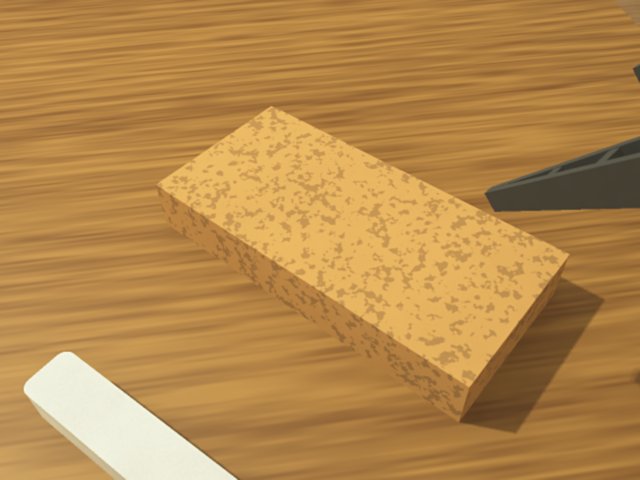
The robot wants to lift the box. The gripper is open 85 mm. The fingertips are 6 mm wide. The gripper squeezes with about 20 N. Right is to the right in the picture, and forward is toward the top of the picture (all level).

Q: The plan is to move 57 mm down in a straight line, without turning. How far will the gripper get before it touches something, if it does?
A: About 51 mm
